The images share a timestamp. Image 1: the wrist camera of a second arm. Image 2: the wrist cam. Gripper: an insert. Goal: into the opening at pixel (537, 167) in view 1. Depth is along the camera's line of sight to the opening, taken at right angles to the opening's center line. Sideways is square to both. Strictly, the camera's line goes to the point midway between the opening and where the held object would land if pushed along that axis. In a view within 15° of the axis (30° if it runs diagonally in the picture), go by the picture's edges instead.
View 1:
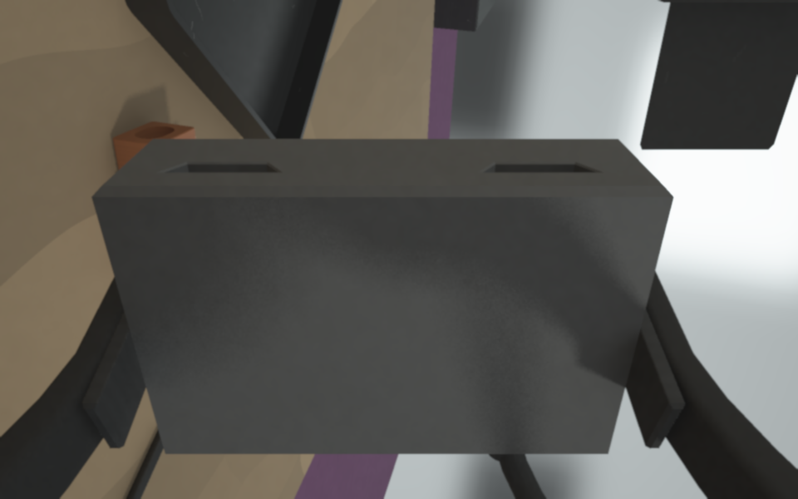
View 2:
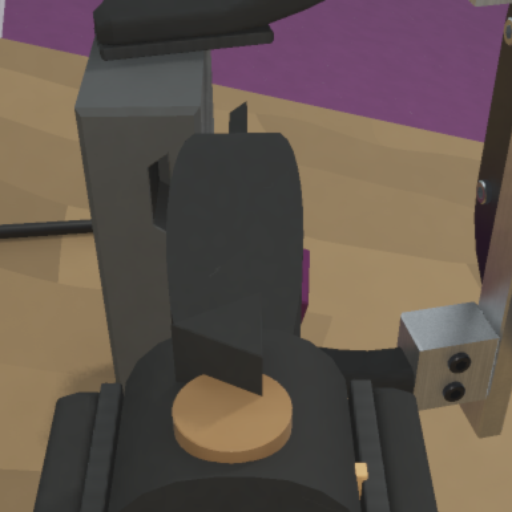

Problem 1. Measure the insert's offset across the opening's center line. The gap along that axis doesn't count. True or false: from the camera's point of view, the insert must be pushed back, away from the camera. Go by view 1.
True
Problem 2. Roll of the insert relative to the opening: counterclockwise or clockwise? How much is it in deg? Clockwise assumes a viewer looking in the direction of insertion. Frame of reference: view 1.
0°
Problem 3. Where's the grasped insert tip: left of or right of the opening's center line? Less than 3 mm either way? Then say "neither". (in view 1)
right
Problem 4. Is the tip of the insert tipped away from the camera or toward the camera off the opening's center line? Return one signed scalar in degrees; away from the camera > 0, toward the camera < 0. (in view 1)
0
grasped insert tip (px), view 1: [700, 145]
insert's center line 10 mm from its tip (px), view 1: [731, 30]
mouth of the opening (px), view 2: [161, 197]
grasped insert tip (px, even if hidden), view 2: [239, 143]
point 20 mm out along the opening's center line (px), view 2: [150, 281]
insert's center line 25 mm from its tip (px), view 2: [238, 256]
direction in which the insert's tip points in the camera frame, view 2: [-0.01, -0.69, 0.73]
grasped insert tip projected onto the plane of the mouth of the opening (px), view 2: [239, 119]
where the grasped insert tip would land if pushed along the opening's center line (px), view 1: [682, 210]
